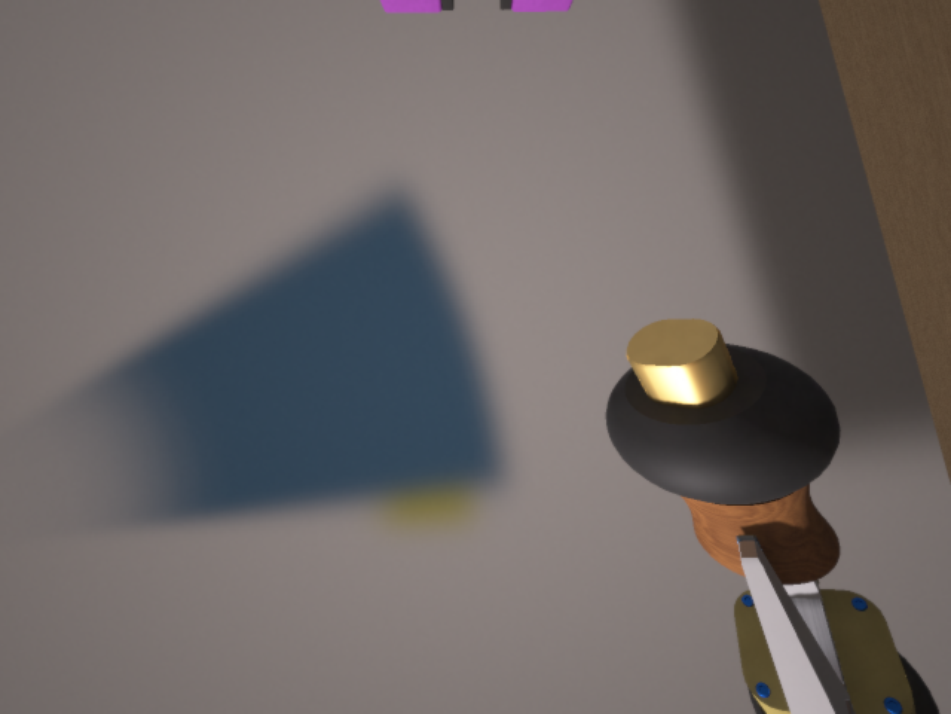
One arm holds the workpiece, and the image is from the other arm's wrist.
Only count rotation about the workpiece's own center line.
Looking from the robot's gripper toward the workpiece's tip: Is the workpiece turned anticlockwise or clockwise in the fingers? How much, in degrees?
Anticlockwise, 25 deg

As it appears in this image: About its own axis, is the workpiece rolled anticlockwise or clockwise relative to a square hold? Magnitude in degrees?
Clockwise, 25 deg

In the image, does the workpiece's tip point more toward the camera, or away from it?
Toward
